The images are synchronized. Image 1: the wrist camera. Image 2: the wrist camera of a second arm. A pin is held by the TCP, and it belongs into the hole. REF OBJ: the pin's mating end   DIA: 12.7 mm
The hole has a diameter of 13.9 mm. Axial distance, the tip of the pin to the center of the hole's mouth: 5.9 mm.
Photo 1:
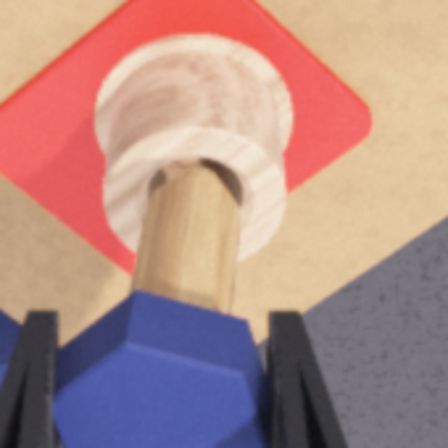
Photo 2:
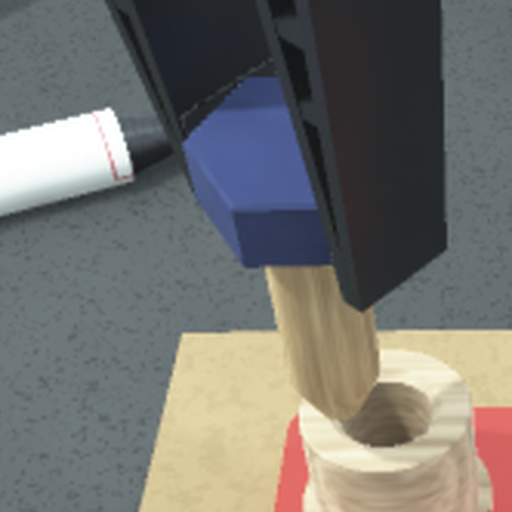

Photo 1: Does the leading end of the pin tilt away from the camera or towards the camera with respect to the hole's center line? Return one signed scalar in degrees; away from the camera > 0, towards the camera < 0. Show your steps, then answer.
Leading end at x=197, y=186
30 mm back along its center line: x=175, y=328
If it were straight, that would be at x=201, y=343
The difference has a component of 13.9 px towards the camera
At about 6.23 px/mm, that's 13.9 / 6.23 = 2.2 mm
Its rear end leans asin(2.2 / 30) = 4° that way, so its leading end points away from the camera
Answer: 4
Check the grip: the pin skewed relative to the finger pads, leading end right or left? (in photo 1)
right
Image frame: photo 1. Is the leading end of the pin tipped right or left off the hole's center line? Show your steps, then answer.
Leading end at x=197, y=186
30 mm back along its center line: x=175, y=328
If it were straight, that would be at x=201, y=343
The difference has a component of 25.7 px left
At about 8.46 px/mm, that's 25.7 / 8.46 = 3.0 mm
Its rear end leans asin(3.0 / 30) = 6° that way, so its leading end points right
Answer: right
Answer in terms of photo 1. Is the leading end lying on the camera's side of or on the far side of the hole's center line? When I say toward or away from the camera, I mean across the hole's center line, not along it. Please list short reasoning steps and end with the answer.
Photo 1: leading end at x=197, y=186, hole at x=194, y=202
Photo 2: leading end at x=340, y=403, hole at x=385, y=407
Let g be the gap along the axis, d the offset away from photo 1's camera, and s the offset to the right in photo 1
s ≈ 0.5 mm
In photo 1 it looks -2.2 mm out along the axis: 0.63 g + 0.78 d = -2.2
In photo 2 it looks -6.2 mm across the axis (right is positive): 0.79 d - 0.62 s = -6.2
Solving: g = 5.7 mm, d = -7.5 mm
Answer: camera's side
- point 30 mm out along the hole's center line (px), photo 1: x=197, y=354
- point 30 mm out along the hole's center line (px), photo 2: x=362, y=242
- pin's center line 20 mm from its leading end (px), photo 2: x=323, y=306
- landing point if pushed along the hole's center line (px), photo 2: x=345, y=433
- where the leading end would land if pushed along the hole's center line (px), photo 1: x=197, y=159
